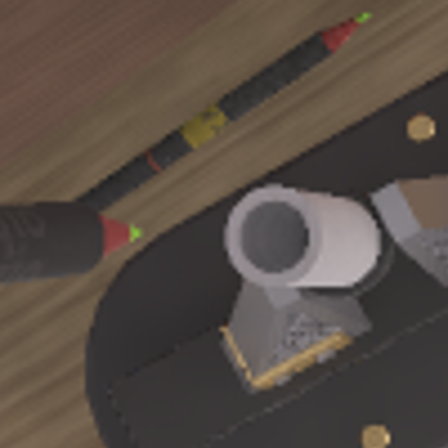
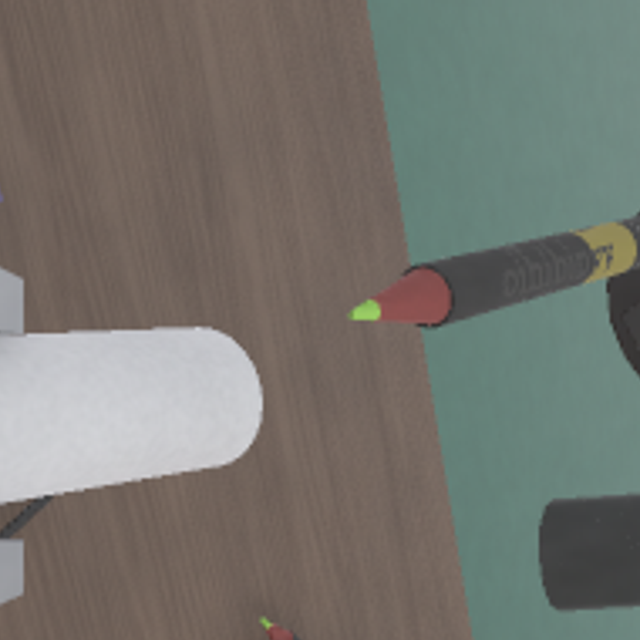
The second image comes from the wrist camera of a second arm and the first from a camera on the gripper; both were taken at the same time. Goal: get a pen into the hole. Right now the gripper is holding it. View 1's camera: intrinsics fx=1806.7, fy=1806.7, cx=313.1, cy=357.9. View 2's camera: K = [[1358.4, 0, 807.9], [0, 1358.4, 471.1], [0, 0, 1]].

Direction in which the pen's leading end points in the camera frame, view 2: [-0.31, 0.26, -0.91]
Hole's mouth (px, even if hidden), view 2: (204, 397)
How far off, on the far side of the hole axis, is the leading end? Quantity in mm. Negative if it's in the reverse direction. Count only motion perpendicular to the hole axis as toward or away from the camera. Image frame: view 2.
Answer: 3.5
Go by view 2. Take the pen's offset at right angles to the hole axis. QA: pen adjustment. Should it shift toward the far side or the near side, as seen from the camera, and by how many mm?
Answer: Near side, 3.5 mm
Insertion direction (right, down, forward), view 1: [0.27, -0.04, 0.96]
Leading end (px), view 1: (137, 232)
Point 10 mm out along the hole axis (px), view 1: (249, 234)
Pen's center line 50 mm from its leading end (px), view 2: (567, 260)
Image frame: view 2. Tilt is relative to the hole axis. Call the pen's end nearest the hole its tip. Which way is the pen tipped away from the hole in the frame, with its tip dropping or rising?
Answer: dropping
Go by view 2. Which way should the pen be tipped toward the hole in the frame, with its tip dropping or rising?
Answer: rising
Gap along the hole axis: 26.6 mm
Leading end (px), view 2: (351, 315)
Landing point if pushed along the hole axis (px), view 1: (214, 238)
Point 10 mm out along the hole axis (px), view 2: (280, 389)
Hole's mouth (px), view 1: (273, 237)
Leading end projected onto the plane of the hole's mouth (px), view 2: (164, 322)
